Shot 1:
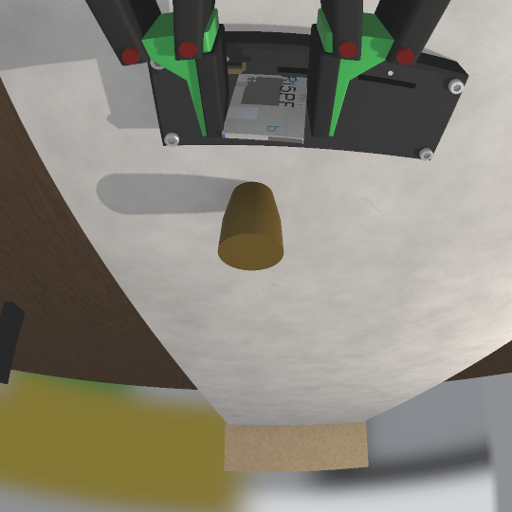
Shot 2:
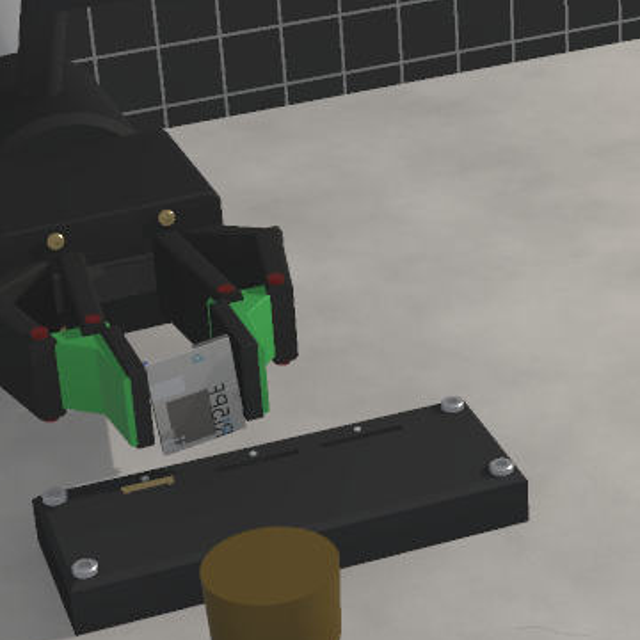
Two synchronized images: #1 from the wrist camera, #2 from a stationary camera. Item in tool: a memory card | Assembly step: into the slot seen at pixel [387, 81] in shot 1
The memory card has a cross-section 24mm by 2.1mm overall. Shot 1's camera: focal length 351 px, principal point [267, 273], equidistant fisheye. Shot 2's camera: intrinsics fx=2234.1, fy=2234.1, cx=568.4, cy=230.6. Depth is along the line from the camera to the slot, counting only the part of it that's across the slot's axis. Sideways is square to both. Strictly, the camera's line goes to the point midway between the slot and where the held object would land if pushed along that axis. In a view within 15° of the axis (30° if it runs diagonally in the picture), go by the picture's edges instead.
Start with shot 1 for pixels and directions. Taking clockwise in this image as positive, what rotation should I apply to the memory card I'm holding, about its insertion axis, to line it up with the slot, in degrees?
+3°
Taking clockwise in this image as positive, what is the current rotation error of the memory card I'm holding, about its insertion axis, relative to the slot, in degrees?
-3°
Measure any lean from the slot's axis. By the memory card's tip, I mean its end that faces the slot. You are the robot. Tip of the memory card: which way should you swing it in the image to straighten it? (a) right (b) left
b
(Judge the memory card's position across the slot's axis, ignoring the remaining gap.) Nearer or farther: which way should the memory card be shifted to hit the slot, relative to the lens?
Farther
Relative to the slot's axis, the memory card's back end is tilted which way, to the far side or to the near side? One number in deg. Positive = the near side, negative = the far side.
-4
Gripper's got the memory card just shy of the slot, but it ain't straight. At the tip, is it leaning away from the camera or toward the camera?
Toward
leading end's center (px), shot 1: [273, 77]
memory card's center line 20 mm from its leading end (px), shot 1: [266, 112]
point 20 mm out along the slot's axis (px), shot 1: [401, 108]
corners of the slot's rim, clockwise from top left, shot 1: [358, 74], [416, 83], [414, 88], [357, 79]
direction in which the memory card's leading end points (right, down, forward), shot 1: [0.11, -0.91, 0.40]
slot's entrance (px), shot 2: [361, 436]
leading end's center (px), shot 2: [204, 440]
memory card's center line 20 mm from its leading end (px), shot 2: [193, 384]
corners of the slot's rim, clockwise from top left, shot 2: [319, 443], [400, 425], [403, 429], [322, 447]
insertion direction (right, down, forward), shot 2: [0.02, 0.90, 0.43]
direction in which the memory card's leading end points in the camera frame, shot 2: [0.07, 0.82, 0.57]
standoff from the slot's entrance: 9.6 mm
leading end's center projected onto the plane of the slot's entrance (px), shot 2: [208, 469]
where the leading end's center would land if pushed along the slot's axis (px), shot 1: [273, 66]
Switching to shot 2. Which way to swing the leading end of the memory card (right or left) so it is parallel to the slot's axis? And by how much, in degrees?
left, 4°
